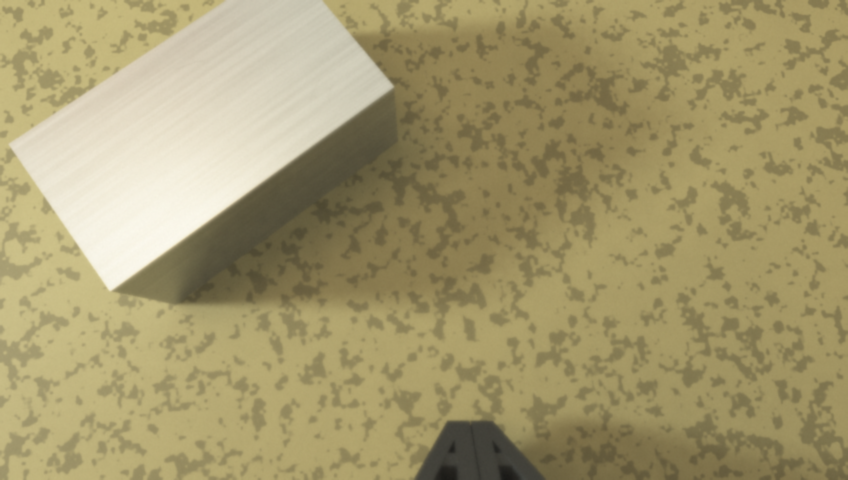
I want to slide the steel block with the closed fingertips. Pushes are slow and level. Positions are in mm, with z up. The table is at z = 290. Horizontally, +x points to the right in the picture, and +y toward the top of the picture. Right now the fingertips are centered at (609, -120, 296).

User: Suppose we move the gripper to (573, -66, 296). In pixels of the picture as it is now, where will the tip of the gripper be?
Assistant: (284, 167)

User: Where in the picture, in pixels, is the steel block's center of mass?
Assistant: (228, 142)

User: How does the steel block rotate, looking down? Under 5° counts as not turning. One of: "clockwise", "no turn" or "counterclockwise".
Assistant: counterclockwise

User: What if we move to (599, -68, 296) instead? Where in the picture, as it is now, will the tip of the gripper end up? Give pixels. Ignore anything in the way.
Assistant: (416, 175)
